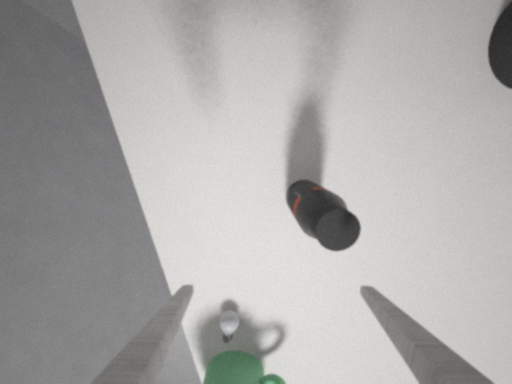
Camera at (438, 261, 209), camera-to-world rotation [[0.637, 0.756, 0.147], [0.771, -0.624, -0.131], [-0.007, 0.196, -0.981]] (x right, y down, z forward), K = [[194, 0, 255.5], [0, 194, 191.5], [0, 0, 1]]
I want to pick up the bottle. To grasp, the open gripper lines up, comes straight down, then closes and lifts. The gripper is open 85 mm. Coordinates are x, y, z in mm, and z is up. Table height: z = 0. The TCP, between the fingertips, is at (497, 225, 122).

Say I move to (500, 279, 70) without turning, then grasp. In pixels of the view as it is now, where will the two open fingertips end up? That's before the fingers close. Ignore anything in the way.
(272, 203) and (388, 203)

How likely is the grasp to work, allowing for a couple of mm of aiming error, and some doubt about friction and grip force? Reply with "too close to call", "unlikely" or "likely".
too close to call
